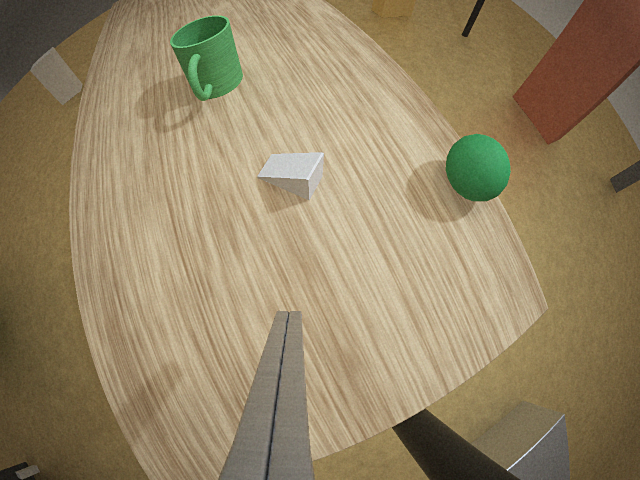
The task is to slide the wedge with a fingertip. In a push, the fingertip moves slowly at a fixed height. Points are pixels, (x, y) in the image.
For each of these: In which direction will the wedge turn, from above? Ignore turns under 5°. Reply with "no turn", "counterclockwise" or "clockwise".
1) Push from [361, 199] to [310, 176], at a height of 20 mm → no turn
